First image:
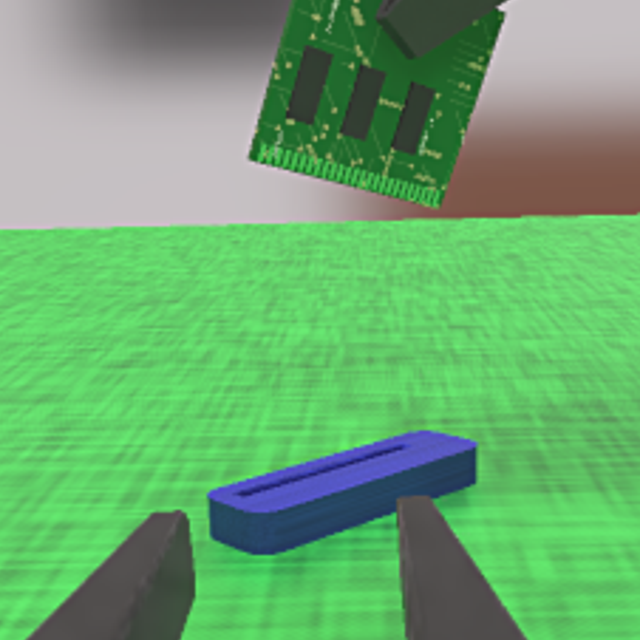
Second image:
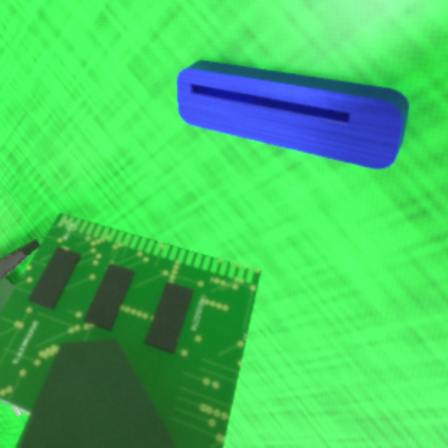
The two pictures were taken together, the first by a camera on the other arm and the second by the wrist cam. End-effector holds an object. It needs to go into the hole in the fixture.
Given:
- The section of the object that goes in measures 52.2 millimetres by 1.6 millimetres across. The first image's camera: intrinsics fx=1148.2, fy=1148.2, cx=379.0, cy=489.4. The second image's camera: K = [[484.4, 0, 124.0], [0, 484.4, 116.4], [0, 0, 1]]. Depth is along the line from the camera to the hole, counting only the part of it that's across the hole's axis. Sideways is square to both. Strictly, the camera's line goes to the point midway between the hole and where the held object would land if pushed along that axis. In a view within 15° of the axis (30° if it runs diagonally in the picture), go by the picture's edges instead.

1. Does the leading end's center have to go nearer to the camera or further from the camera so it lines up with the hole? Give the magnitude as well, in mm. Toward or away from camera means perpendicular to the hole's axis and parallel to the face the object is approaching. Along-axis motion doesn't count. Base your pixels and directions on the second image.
8.2 mm nearer
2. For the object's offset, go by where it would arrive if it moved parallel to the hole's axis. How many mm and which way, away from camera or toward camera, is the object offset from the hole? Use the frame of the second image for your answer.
8.2 mm away from the camera.
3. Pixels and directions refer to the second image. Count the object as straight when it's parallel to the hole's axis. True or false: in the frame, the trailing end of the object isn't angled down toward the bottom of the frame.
False
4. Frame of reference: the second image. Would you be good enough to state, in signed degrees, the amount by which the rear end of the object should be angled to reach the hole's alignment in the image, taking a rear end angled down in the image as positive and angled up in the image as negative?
-19°
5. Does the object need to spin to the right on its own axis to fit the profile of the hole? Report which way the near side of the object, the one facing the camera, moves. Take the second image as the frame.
no
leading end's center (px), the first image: (349, 186)
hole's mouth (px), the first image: (328, 468)
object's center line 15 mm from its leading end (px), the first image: (371, 116)
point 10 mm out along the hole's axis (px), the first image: (326, 427)
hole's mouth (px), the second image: (261, 102)
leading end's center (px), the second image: (153, 241)
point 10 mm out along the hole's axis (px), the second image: (249, 114)
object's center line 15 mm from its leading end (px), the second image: (131, 295)
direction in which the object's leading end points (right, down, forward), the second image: [0.37, -0.65, 0.67]
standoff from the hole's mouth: 66.0 mm
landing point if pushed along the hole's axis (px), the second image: (261, 130)
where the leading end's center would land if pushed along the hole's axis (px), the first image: (358, 476)
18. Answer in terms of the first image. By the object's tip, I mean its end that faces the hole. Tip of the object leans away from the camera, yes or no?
Yes
